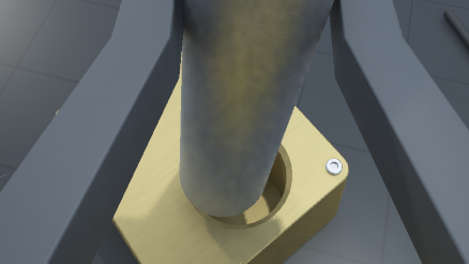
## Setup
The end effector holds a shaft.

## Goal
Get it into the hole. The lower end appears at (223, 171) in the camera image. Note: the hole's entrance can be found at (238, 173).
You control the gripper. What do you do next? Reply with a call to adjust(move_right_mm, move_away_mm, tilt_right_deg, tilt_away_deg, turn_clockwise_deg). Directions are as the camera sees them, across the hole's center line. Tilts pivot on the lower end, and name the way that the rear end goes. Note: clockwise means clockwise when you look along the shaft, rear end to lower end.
adjust(5.1, 2.0, -6, 4, 0)
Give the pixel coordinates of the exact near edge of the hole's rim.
(243, 222)
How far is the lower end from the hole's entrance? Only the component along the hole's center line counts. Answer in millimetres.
8.5 mm
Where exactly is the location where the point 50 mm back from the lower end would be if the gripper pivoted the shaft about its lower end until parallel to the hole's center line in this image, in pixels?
(215, 99)
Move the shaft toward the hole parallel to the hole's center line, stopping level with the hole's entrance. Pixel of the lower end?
(224, 180)
